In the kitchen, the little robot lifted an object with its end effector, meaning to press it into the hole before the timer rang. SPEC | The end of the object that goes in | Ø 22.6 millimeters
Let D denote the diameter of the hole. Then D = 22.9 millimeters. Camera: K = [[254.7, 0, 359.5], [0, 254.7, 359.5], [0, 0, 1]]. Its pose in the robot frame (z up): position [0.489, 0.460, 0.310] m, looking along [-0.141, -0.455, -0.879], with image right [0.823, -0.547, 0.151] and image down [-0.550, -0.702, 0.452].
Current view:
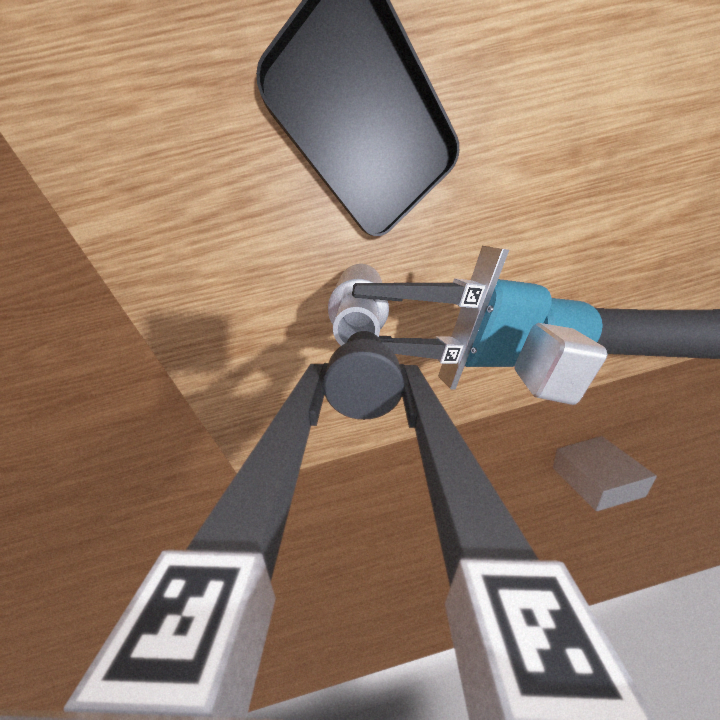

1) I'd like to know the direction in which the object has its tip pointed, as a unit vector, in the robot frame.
[0.14, -0.09, -0.99]
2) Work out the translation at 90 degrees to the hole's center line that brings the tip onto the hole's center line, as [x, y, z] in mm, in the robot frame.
[-3.7, 3.0, -0.8]
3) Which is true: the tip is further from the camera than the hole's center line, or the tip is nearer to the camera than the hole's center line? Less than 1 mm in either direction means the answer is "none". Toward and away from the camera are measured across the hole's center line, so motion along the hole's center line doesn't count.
none
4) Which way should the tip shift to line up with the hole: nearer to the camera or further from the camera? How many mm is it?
0.2 mm nearer
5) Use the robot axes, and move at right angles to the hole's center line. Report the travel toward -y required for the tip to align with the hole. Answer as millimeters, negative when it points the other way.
-3.0
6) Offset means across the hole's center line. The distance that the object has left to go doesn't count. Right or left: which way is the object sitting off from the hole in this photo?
right
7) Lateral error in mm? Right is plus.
4.9 mm
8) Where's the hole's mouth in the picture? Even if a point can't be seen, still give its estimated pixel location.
(356, 330)
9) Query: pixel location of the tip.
(364, 348)
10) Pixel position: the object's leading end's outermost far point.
(363, 364)
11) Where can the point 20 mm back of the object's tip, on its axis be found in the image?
(363, 366)
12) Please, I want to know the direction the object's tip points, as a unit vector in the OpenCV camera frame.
[0.02, -0.46, 0.89]
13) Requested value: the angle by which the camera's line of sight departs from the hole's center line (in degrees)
20.7
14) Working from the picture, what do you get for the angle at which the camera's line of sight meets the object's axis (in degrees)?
24.6
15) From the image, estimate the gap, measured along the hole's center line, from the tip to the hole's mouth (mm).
25.6
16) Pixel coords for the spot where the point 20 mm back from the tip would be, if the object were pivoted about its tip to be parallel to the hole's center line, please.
(363, 366)
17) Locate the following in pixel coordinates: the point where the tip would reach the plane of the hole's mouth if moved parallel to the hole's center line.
(364, 330)
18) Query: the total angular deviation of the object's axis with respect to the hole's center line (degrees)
0.0
